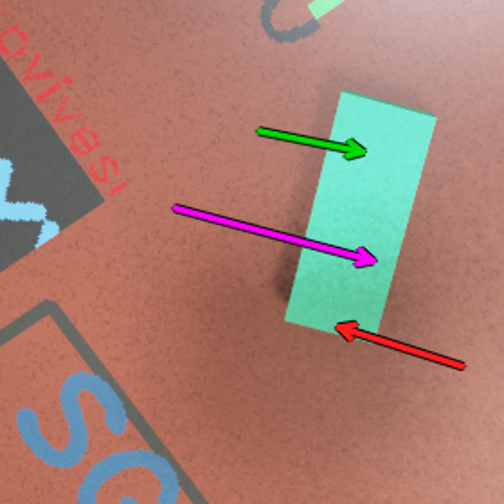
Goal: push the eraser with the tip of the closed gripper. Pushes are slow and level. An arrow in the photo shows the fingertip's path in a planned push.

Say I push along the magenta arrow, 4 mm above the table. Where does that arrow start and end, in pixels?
From (175, 208) to (372, 260)

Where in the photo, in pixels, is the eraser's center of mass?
(359, 217)

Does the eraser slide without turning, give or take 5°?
No.
